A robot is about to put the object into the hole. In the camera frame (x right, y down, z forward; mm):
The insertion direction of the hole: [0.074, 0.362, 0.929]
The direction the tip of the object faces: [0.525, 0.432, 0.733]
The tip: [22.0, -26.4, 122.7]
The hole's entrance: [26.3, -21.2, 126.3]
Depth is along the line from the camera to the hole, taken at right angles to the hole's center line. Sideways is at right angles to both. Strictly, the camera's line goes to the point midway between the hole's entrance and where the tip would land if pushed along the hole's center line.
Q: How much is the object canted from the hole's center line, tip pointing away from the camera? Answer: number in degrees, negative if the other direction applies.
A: -2

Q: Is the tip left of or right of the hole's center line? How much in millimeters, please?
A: Left, 4.7 mm

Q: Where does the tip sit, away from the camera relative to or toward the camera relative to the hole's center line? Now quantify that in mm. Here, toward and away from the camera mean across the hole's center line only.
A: Away, 2.6 mm

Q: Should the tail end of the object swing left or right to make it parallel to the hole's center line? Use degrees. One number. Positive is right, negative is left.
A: 29
